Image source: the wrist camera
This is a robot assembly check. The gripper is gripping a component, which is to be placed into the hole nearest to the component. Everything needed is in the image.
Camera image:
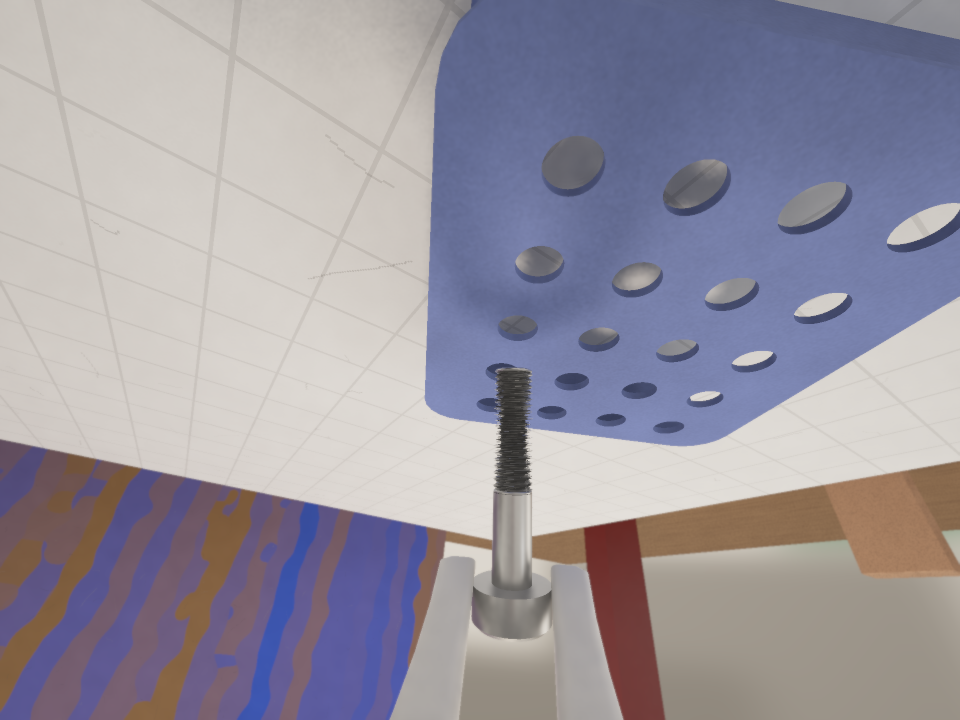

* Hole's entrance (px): (517, 328)
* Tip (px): (513, 370)
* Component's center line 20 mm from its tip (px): (512, 468)
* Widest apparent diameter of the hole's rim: 40 px
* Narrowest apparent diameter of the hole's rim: 25 px
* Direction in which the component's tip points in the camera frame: [0.03, -0.98, 0.18]
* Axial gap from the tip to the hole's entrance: 11 mm
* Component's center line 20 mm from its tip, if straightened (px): (511, 462)
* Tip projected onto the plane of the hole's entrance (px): (514, 329)

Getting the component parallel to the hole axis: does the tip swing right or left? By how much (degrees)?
1° right

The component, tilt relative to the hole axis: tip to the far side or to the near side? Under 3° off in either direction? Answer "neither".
Near side

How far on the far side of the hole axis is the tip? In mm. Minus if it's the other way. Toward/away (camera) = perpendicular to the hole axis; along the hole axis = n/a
0
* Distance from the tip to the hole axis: 1 mm
